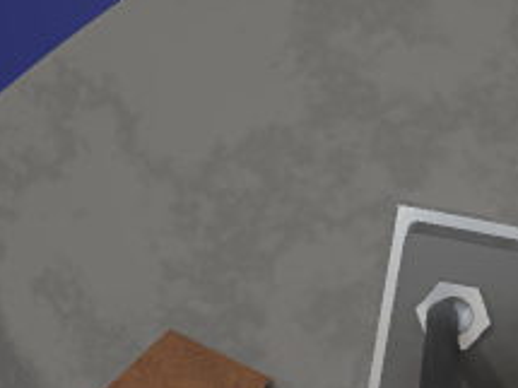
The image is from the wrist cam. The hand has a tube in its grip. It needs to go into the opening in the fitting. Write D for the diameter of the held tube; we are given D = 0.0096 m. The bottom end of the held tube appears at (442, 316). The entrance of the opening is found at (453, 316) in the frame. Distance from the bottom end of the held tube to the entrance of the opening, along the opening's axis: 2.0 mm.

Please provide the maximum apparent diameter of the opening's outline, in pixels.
38
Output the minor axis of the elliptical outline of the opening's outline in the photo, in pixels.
36
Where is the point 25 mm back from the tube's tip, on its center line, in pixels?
(441, 343)
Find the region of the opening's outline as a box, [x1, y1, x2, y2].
[434, 298, 472, 334]
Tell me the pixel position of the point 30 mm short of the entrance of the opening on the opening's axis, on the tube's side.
(454, 349)
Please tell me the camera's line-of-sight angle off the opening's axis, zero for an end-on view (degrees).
17
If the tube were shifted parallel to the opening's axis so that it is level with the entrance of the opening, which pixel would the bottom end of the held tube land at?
(442, 314)
